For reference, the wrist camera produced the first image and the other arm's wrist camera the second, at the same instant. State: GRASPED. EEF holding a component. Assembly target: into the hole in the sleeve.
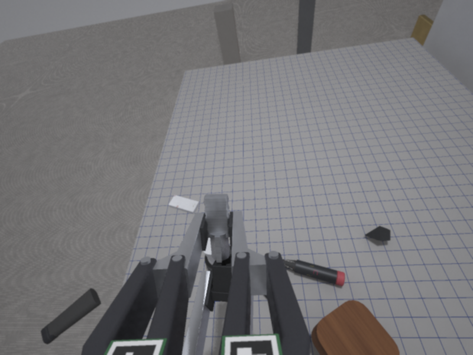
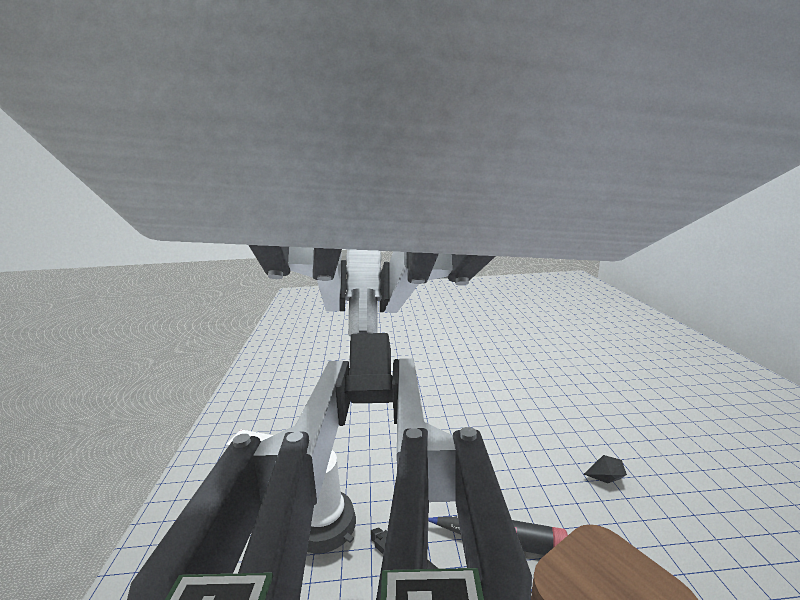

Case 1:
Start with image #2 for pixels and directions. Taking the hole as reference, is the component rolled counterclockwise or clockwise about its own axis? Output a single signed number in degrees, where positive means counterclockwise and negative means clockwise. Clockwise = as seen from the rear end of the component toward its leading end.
6

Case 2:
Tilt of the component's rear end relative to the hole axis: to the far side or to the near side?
Near side

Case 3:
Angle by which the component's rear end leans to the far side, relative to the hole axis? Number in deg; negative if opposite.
-11
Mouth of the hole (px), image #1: [226, 259]
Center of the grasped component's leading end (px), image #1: [220, 255]
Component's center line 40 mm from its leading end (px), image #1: [216, 203]
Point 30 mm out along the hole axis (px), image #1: [224, 218]
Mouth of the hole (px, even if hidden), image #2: [371, 341]
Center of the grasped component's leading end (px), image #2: [362, 335]
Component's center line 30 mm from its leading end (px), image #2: [363, 270]
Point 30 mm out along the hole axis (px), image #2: [372, 280]
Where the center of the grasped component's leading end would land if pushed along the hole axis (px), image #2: [362, 341]
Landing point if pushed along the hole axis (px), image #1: [220, 259]

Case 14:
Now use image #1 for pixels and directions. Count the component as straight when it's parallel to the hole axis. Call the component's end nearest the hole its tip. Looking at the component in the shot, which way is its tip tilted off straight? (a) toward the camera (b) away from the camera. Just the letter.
b

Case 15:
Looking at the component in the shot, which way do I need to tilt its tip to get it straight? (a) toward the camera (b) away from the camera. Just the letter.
a
